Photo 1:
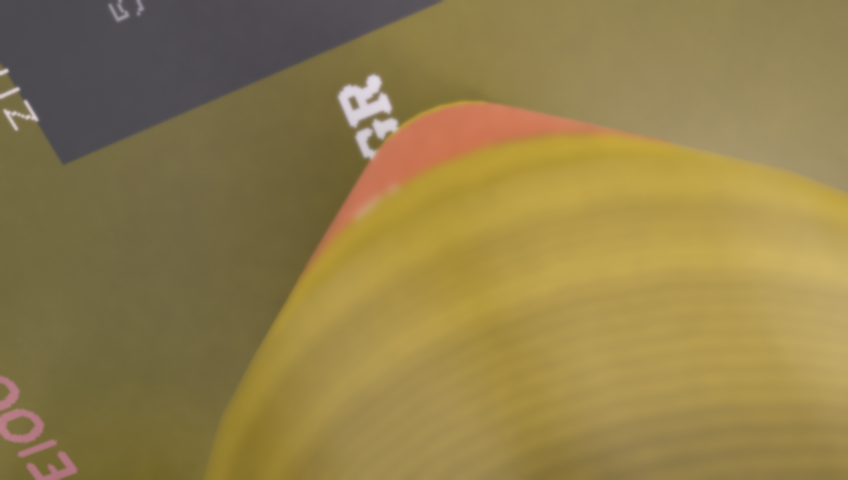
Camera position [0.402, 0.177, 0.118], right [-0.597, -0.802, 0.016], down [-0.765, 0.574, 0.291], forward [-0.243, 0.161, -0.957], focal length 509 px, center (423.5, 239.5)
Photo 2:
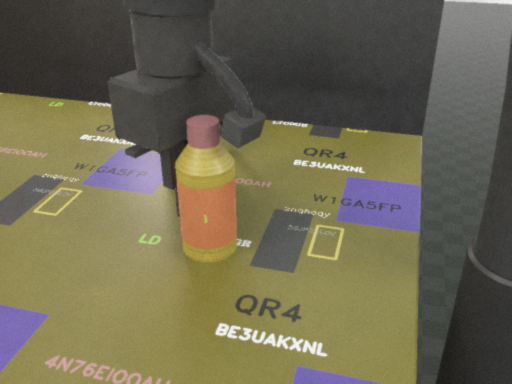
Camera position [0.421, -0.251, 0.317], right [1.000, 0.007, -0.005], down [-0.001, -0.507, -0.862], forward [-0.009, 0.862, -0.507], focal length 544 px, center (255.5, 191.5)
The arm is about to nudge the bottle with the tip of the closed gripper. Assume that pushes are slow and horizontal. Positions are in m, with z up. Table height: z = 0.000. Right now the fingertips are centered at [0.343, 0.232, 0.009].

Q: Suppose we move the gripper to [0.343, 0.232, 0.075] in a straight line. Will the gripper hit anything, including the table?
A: No.
